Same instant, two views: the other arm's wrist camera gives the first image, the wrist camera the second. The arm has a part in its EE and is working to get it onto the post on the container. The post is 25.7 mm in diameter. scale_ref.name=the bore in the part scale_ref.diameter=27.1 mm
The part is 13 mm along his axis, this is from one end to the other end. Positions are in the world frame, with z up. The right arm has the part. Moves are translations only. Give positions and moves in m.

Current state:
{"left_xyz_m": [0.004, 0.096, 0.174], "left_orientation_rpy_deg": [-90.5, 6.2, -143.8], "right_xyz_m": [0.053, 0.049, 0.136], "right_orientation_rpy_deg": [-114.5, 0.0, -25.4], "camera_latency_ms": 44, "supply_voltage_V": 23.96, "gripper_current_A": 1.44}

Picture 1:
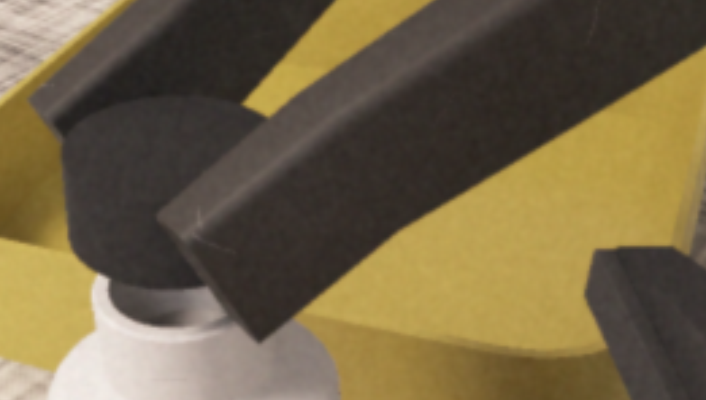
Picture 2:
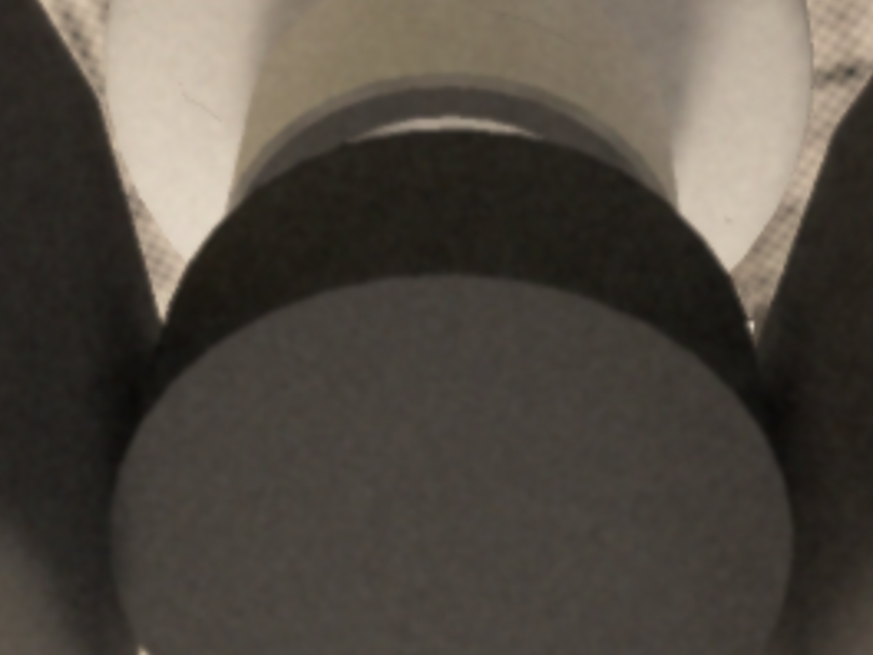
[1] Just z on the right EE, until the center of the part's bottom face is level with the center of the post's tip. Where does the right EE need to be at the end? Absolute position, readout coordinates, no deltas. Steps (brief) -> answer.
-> Now at [0.053, 0.049, 0.136]
Move by [0.000, 0.000, -0.009]
x: 0.053 + 0.000 = 0.053
y: 0.049 + 0.000 = 0.049
z: 0.136 - 0.009 = 0.127
Answer: [0.053, 0.049, 0.127]
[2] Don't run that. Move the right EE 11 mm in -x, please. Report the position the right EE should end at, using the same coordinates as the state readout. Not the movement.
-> [0.042, 0.049, 0.136]
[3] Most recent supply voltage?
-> 23.96 V
